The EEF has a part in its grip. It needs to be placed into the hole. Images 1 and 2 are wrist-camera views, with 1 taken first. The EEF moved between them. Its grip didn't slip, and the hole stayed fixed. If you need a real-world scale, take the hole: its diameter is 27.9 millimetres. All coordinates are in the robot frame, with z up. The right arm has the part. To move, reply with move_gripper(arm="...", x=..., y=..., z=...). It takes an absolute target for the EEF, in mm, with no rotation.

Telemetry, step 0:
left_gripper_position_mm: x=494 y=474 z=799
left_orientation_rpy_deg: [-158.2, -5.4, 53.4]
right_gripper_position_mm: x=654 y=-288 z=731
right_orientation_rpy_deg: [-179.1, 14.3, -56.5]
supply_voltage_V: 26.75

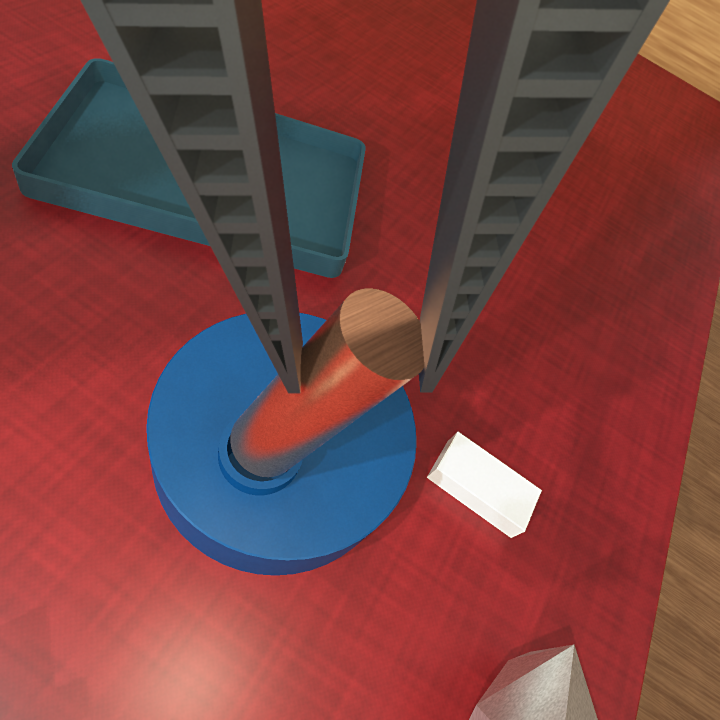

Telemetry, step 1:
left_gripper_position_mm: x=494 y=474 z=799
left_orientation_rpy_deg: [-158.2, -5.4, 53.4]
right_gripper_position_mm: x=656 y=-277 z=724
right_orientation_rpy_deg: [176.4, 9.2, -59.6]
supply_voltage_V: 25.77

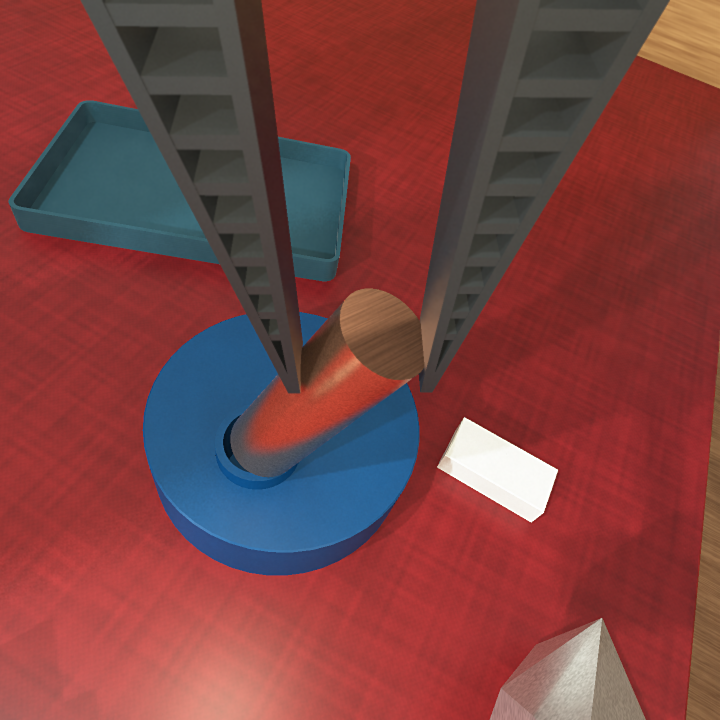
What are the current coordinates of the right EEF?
x=656 y=-277 z=724
